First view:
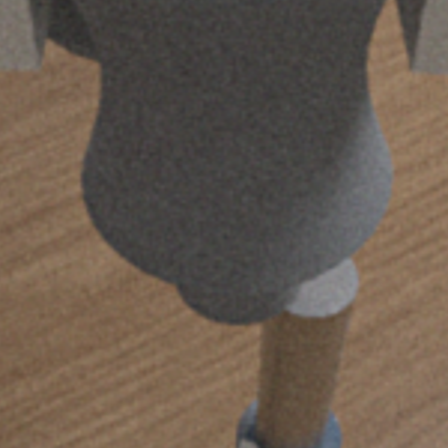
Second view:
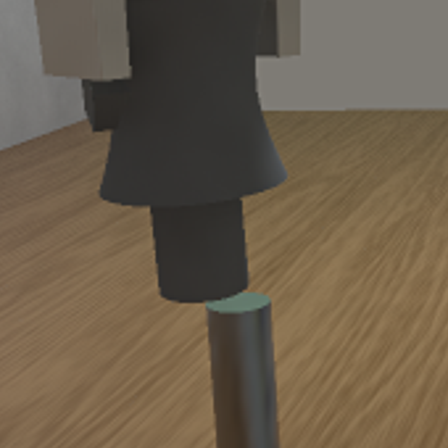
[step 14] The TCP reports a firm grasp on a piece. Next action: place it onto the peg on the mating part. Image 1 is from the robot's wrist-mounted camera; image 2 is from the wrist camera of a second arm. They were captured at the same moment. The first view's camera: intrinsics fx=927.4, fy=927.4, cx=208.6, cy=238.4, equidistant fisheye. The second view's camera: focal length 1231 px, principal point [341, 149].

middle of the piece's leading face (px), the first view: [238, 270]
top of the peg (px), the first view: [312, 277]
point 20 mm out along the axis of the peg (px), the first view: [323, 190]
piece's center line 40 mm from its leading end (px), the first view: [233, 56]
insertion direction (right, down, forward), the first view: [0.01, 0.60, 0.80]
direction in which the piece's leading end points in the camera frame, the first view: [0.04, 0.61, 0.80]
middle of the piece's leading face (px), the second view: [204, 288]
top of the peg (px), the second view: [238, 302]
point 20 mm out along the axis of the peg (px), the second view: [232, 211]
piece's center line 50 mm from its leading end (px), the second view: [180, 48]
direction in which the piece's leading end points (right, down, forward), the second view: [0.07, 0.98, 0.20]
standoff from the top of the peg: 6.3 mm
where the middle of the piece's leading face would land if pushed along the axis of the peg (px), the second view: [206, 318]
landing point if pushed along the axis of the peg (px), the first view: [238, 295]
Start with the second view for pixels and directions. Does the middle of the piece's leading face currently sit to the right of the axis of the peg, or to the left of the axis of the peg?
left
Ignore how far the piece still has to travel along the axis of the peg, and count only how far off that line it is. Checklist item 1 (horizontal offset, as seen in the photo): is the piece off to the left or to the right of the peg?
Left
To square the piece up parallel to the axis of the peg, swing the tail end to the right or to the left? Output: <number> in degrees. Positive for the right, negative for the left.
1
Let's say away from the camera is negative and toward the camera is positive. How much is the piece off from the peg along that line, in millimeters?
+9.3 mm
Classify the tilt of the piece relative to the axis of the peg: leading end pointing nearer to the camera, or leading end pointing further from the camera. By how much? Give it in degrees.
further, 1°
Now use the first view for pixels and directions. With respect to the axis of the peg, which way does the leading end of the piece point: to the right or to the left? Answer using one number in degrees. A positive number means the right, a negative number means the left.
2
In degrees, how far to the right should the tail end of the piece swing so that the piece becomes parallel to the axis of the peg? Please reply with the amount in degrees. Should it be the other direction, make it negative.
2
